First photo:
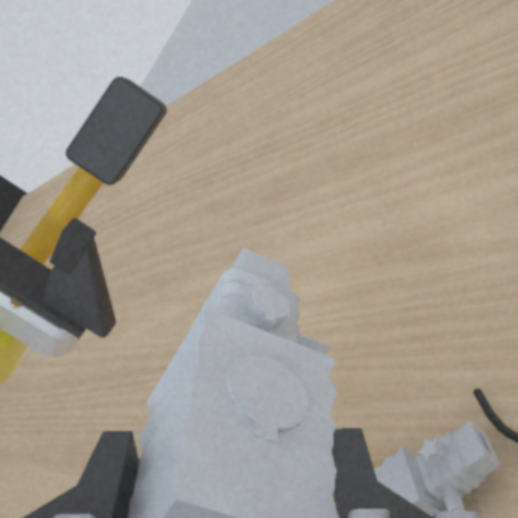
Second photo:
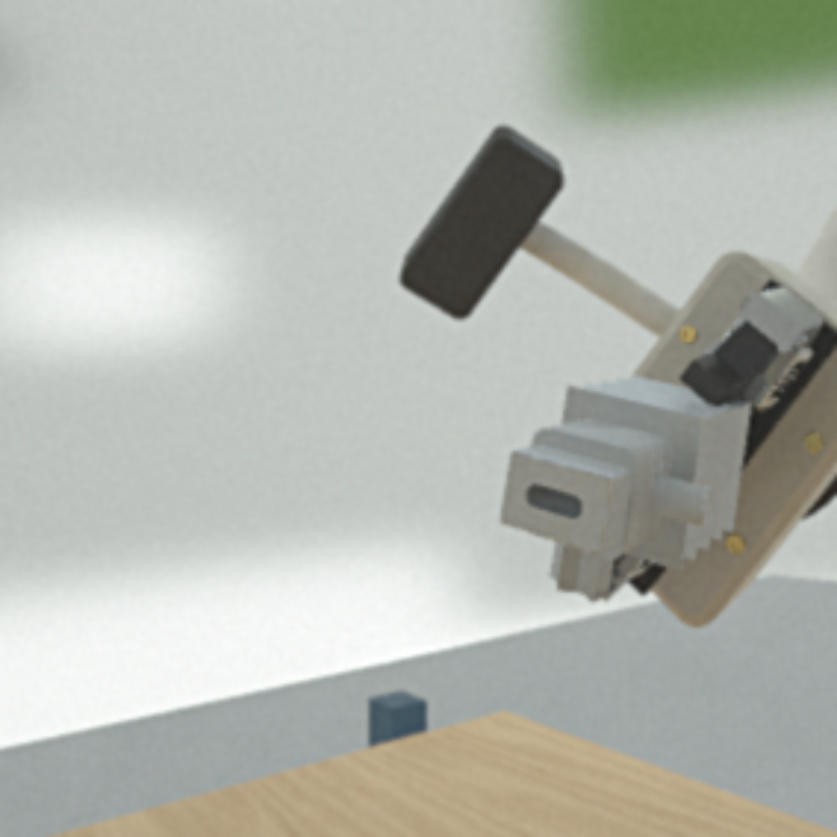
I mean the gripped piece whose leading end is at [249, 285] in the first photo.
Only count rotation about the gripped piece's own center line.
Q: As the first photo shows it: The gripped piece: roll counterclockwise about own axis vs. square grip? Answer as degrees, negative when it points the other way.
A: -29
